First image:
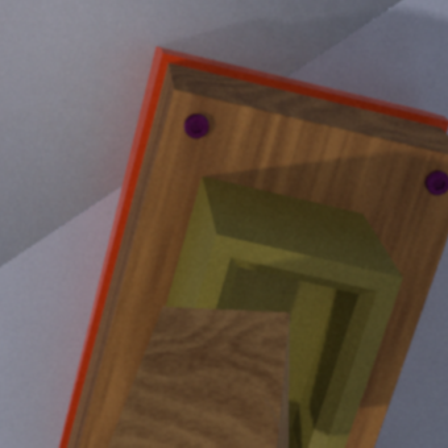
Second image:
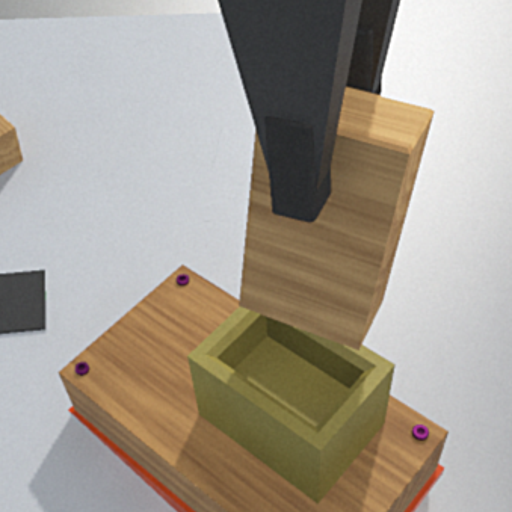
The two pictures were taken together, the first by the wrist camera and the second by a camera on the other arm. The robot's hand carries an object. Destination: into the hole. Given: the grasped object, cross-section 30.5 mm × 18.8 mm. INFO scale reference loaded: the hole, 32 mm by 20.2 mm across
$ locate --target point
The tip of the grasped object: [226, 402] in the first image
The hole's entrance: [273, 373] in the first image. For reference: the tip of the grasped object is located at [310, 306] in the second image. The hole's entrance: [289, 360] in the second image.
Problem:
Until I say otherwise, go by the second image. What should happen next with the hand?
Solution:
Tilt the object's back end 6.9 degrees left and 8.8 degrees to the near side, pivoting on its tip. Twist it 15.5 degrees clockwise, as seen from its back end. Move the object 5 mm left and 7 mm to the near side. Then push it straight in.
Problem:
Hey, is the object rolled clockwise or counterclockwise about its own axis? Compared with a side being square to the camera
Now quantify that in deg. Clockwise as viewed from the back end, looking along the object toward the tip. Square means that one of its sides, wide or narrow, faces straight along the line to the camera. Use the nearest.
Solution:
clockwise, 14.0 degrees
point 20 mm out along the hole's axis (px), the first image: [292, 439]
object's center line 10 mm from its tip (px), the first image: [219, 433]
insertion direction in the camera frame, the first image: [0.01, -0.27, 0.96]
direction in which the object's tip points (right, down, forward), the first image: [0.20, -0.22, 0.95]
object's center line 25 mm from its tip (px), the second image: [325, 224]
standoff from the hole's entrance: 13 mm
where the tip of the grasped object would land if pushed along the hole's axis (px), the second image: [310, 336]
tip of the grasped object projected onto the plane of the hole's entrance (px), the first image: [218, 362]
